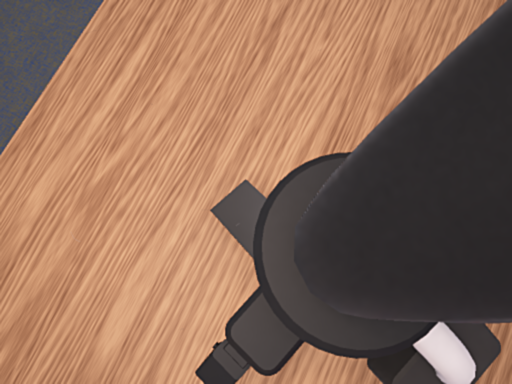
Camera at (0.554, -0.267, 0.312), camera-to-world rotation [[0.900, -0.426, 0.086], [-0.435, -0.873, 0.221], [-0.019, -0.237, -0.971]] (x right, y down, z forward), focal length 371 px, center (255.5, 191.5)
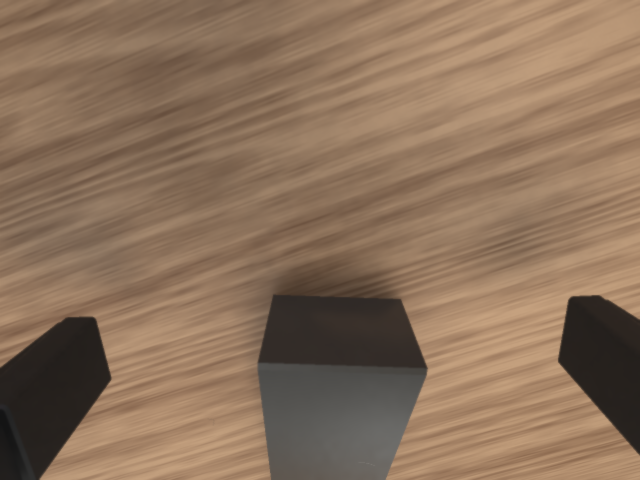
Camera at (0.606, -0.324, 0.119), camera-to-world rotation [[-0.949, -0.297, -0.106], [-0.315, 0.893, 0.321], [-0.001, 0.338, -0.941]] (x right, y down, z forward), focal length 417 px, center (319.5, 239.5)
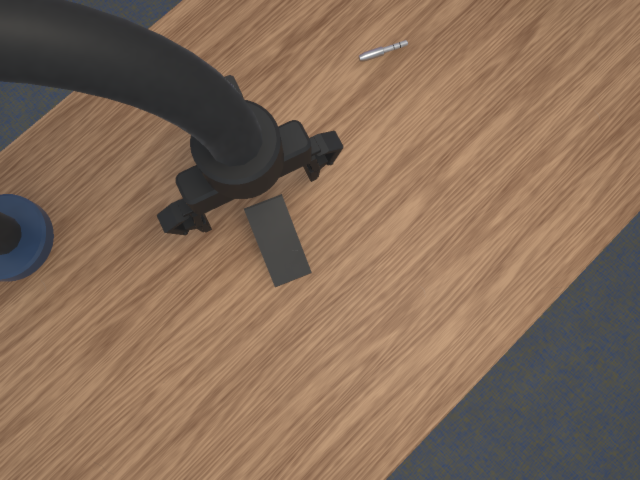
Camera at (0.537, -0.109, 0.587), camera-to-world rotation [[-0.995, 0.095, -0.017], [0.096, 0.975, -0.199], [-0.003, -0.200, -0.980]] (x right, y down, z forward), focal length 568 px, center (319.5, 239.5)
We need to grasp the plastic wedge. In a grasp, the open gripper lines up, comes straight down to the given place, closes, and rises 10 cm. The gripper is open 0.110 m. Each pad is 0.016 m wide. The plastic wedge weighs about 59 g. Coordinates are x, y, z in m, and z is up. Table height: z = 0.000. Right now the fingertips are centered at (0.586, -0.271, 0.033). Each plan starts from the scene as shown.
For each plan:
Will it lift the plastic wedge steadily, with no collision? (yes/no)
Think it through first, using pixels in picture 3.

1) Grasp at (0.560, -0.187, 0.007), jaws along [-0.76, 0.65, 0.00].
Open fingertips: (248, 250) and (335, 311)
Their height above the table: 0.007 m
Way in: clear.
The fingers overlap it by 0.013 m from their tips.
They meet a corner or a slope.
That's too steep for friction to hold.
Answer: no

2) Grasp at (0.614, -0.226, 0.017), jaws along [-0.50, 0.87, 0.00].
Open fingertips: (206, 204) and (265, 291)
Their height above the table: 0.017 m
Way in: clear.
Between the pads: nothing. They close 0.011 m to the side of it.
Answer: no

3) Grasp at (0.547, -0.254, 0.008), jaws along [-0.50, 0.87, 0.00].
Open fingertips: (269, 175) and (329, 258)
Their height above the table: 0.008 m
Way in: clear.
The fingers overlap it by 0.027 m from their tips.
They meet a corner or a slope.
That's too steep for friction to hold.
Answer: no

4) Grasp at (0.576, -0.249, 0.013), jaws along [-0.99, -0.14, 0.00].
Open fingertips: (218, 234) and (322, 210)
Their height above the table: 0.013 m
Way in: clear.
The fingers overlap it by 0.020 m from their tips.
Width at the pads: 0.043 m
Once gripped, the pads press on it about 10° from head-on.
Weight: about 59 g
Center of mass: (274, 232), 0.011 m horizontally from the middle of where it's gripped
The pads can hold that.
Answer: yes

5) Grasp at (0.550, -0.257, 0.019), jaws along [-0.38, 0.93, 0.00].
Open fingertips: (271, 166) and (319, 257)
Their height above the table: 0.019 m
Way in: clear.
The fingers overlap it by 0.017 m from their tips.
They only catch its edge, so the first finger pushes it aside.
Answer: no

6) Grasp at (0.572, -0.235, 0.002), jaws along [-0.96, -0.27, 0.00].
Open fingertips: (227, 256) and (325, 219)
Their height above the table: 0.002 m
Way in: clear.
The fingers overlap it by 0.024 m from their tips.
Width at the pads: 0.040 m
Once gripped, the pads press on it head-on.
Weight: about 59 g
Center of mass: (274, 232), 0.004 m horizontally from the middle of where it's gripped
The pads can hold that.
Answer: yes

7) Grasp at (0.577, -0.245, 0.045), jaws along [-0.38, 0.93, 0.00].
Open fingertips: (242, 171) and (293, 268)
Their height above the table: 0.045 m
Way in: clear.
Between the pads: nothing. They close 0.010 m short of it.
Answer: no
